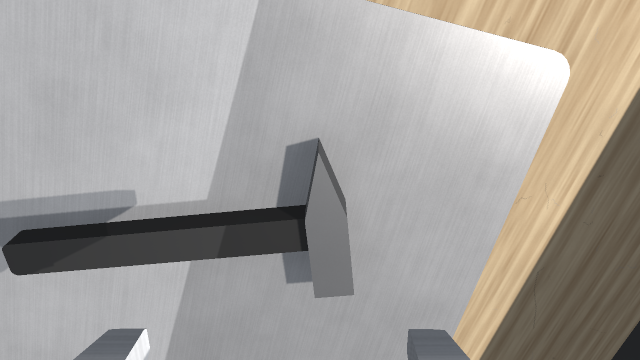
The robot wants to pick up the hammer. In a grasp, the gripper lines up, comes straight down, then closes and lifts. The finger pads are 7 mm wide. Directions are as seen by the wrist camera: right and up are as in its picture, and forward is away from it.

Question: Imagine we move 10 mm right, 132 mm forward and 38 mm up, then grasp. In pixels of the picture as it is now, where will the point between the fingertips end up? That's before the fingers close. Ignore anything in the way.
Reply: (321, 173)

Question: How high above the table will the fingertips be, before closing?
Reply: 6 mm

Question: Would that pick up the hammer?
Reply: Yes

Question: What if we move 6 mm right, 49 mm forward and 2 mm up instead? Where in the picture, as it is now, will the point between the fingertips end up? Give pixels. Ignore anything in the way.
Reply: (309, 285)

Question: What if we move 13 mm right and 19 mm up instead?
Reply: (336, 252)

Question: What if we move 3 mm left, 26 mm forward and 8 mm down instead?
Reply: (276, 338)

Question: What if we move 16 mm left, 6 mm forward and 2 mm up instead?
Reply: (210, 322)

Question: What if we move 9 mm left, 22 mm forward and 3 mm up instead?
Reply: (251, 301)

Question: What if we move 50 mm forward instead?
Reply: (290, 288)
